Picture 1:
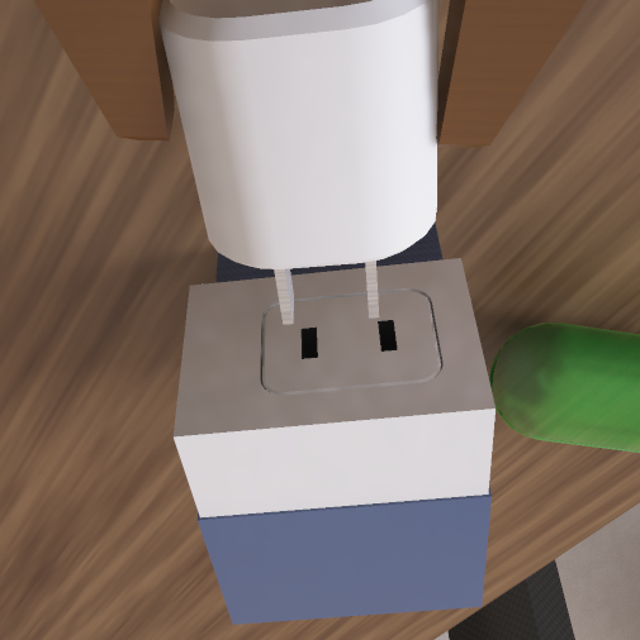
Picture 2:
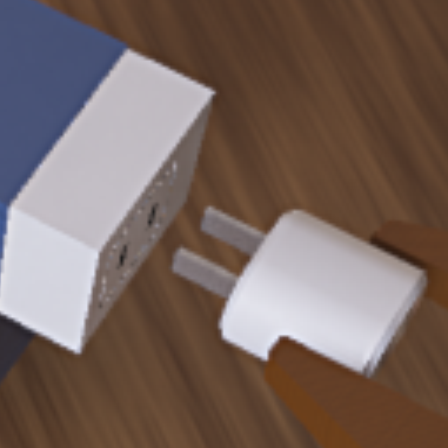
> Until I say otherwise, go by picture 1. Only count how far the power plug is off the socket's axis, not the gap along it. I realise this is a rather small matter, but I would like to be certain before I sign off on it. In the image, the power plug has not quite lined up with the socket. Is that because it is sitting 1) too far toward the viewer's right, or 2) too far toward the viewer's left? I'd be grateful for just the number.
2

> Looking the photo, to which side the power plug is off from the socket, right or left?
Left

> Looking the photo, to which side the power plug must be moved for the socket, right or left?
Right

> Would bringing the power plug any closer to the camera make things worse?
Yes

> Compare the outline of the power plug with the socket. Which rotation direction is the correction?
Counterclockwise

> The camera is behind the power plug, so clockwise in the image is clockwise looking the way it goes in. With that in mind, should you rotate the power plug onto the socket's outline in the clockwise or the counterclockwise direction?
Rotate it in the counterclockwise direction.
